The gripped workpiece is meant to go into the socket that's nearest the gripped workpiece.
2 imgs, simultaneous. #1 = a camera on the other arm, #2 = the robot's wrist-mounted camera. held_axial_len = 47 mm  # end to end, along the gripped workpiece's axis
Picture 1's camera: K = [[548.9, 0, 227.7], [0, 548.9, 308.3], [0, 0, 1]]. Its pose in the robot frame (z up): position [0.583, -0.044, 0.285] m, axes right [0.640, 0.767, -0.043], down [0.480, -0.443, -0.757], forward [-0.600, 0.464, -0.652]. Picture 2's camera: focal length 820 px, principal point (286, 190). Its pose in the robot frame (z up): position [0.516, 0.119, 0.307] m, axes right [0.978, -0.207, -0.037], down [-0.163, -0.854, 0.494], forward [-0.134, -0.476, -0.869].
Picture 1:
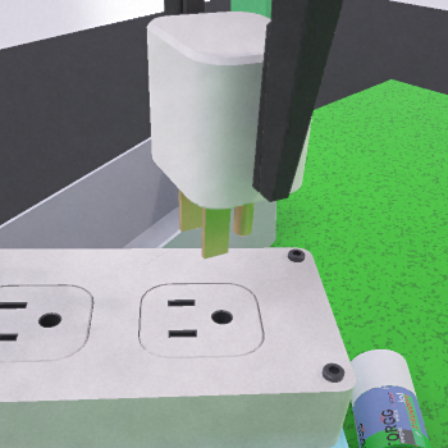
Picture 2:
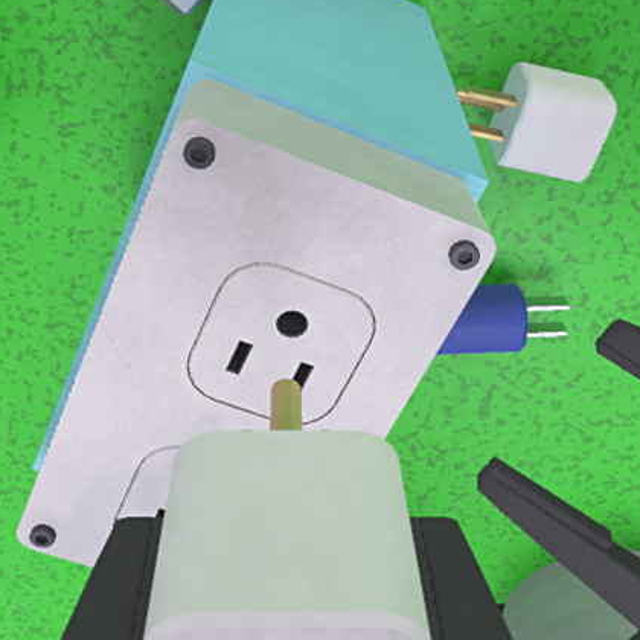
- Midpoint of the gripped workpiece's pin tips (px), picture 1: (221, 237)
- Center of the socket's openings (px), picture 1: (200, 317)
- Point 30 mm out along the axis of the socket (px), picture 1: (203, 223)
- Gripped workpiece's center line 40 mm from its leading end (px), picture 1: (230, 67)
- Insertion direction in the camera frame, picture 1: [-0.05, 0.76, 0.64]
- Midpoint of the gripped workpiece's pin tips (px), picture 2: (285, 418)
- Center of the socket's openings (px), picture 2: (280, 348)
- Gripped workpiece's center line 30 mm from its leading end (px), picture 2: (286, 576)
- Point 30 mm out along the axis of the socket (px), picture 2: (278, 460)
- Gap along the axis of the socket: 25.6 mm
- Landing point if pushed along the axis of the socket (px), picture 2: (286, 327)
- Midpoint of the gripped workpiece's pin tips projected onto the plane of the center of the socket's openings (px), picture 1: (217, 315)
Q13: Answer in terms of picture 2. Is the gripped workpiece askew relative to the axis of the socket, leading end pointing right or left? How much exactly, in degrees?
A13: Left, 0.2 deg
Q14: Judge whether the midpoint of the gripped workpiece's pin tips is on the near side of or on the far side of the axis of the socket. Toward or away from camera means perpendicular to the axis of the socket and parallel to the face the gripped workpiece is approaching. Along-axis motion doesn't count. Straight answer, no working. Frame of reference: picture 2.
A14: Near side
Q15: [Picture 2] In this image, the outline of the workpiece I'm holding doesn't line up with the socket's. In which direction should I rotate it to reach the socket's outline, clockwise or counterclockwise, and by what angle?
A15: Clockwise, 23.0°.
